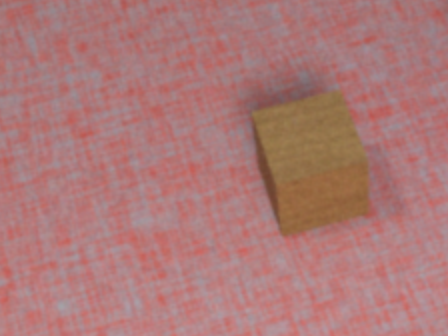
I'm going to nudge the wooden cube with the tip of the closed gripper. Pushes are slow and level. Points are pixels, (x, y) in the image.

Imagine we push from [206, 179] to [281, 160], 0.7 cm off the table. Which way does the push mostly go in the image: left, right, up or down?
right

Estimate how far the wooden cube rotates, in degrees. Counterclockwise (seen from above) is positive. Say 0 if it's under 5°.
-27
